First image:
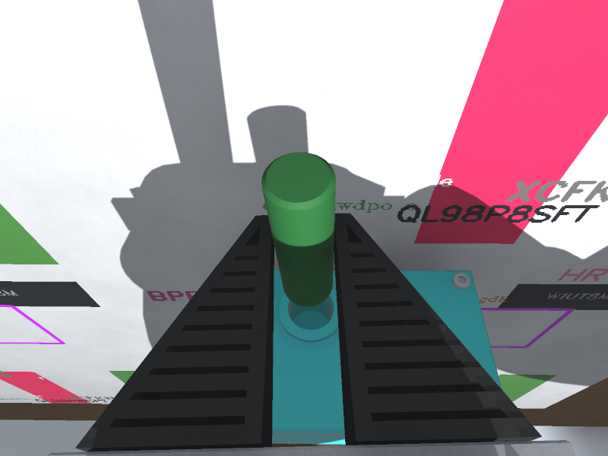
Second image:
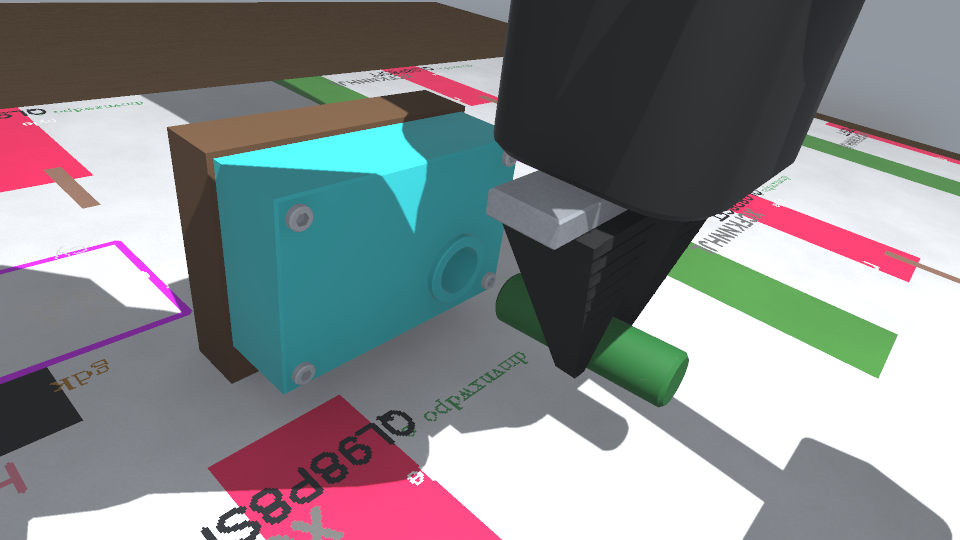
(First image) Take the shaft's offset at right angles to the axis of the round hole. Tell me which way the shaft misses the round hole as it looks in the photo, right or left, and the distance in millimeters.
Left, 1 millimeter
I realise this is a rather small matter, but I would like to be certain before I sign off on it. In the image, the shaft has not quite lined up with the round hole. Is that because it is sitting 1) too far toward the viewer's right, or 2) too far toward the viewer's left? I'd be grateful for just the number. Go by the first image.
2
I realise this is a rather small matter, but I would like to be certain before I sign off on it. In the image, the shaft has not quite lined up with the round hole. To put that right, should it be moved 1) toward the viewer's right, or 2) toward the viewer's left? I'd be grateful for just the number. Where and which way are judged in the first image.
1
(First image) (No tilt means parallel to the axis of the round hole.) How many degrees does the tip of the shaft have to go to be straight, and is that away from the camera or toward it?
3°, toward the camera
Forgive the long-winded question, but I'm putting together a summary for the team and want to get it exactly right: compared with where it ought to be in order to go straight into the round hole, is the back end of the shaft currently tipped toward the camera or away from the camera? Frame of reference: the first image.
Toward
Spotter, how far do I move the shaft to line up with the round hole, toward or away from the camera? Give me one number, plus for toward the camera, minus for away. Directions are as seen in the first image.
-1 mm
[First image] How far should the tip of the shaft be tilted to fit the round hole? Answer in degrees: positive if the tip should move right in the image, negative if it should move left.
-2°
